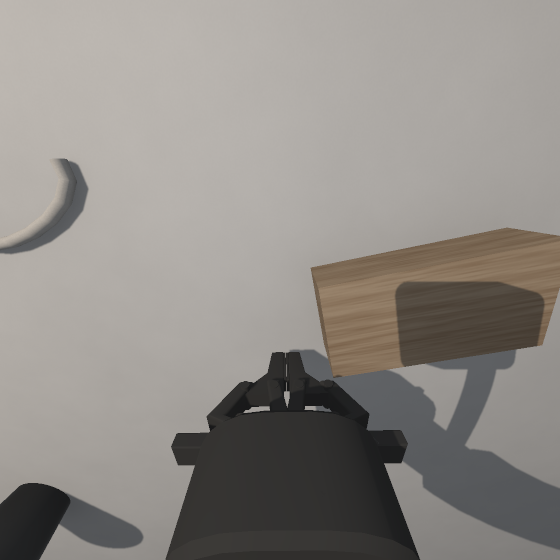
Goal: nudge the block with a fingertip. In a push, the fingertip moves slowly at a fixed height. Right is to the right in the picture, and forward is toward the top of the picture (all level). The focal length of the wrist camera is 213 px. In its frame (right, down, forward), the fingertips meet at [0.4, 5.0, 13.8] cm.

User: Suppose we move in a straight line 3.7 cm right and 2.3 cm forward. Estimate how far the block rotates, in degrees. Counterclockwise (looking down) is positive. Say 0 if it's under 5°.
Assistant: 0
